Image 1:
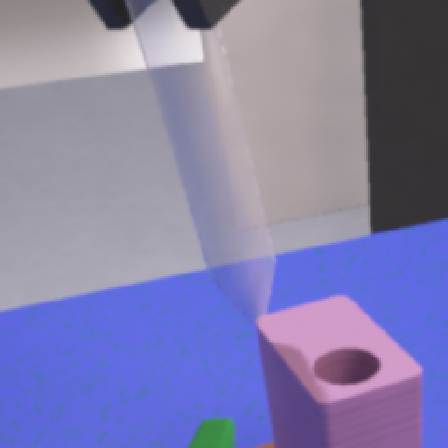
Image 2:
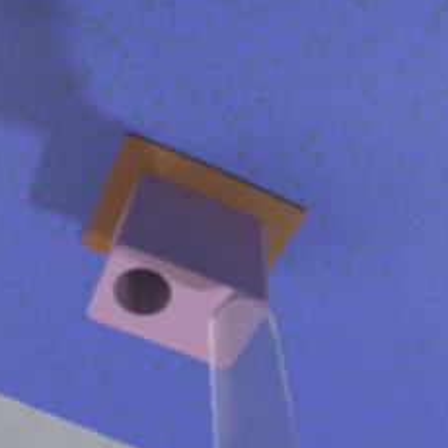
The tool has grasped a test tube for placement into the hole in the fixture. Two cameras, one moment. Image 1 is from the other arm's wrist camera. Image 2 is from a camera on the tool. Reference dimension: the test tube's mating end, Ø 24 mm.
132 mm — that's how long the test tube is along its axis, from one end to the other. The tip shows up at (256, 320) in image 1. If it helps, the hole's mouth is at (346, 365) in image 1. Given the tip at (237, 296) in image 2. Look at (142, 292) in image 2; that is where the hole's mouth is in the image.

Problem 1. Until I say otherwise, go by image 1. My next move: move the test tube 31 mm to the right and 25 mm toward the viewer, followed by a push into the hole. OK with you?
No. Tilt the test tube's back end 6° to the right, pivoting on its tip. Then make that move, and push it straight in.
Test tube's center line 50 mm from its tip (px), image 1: (221, 190)
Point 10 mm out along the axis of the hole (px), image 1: (345, 341)
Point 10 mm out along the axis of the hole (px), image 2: (138, 306)
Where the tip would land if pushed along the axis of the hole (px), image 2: (238, 284)
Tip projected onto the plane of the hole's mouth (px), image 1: (259, 339)
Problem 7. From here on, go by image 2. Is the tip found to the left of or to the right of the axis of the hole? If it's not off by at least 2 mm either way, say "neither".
Right
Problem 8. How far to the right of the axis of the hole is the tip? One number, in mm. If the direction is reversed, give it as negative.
+38
